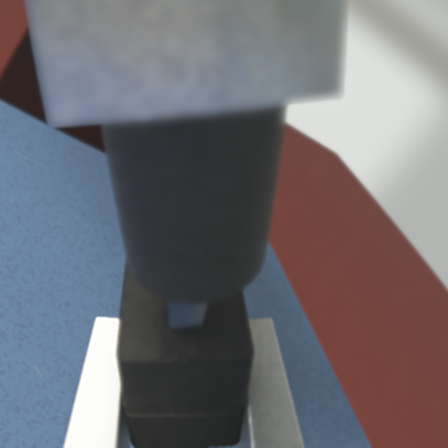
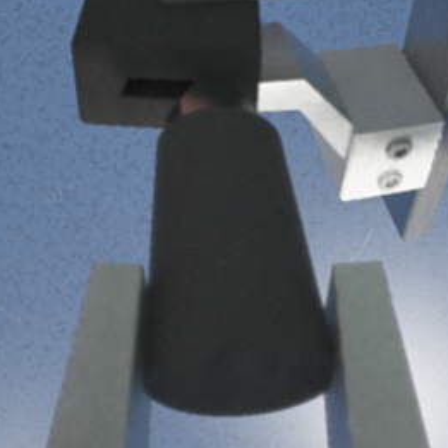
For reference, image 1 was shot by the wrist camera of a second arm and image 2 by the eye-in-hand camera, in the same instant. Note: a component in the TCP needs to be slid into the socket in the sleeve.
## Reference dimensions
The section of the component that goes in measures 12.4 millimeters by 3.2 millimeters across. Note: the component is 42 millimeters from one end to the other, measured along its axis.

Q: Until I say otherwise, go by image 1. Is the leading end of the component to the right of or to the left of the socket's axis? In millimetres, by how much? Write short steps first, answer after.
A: Tip at [197, 314], socket at [182, 284]
Gap along the axis ≈ 1.0 mm
Pushed straight in, it lands at [197, 320]
Its miss has a component of 15.1 px to the right
Scale that way ≈ 8.07 px/mm
Offset = 15.1 / 8.07 = 1.9 mm
Answer: 1.9 mm right
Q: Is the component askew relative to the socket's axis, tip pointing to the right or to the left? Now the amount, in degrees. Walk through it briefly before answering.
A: Tip at [197, 314]
20 mm back along its center line: [195, 179]
If it were straight, that would be at [199, 170]
The difference has a component of 4.3 px to the left
At about 10.64 px/mm, that's 4.3 / 10.64 = 0.4 mm
Its tail end leans asin(0.4 / 20) = 1° that way, so its tip points to the right
Answer: 1° right
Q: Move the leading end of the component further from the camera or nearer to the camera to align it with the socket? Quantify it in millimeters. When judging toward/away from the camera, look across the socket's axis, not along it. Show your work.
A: Image 1: tip at [197, 314], socket at [182, 284]
Image 2: tip at [214, 87], socket at [166, 90]
Let g be the gap along the axis, d the offset away from image 1's camera, and s the offset to the right in image 1
s ≈ 1.9 mm
In image 1 it looks -3.6 mm out along the axis: 0.73 g + 0.69 d - 0.01 s = -3.6
In image 2 it looks 6.2 mm across the axis (right is positive): -1.0 d - 0.07 s = 6.2
Solving: g = 1.1 mm, d = -6.3 mm
Answer: 6.3 mm further
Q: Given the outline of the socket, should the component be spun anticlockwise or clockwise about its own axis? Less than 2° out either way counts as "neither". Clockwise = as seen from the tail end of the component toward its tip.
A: anticlockwise
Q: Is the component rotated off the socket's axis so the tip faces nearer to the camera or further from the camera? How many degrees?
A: 5° further
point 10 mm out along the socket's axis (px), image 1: [181, 224]
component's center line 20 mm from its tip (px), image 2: [224, 205]
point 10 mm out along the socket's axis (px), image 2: [160, 141]
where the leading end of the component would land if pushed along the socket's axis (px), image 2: [214, 82]
